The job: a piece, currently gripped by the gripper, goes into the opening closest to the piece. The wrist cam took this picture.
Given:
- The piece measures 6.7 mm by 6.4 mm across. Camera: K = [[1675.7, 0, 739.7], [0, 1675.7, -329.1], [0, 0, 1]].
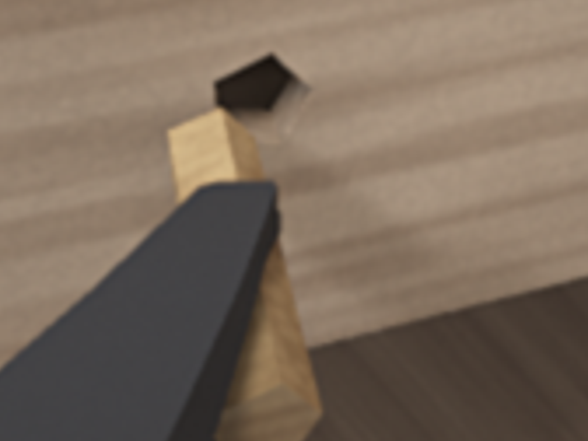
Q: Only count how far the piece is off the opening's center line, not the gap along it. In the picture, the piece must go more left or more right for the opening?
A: More right
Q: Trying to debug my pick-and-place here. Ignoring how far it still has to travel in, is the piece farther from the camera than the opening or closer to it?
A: Farther
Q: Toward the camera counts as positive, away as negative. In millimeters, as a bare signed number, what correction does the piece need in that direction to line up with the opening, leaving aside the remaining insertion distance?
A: 0.9
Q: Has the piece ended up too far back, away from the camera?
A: Yes
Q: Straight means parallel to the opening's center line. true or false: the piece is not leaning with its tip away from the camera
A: true
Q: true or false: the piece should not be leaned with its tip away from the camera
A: false
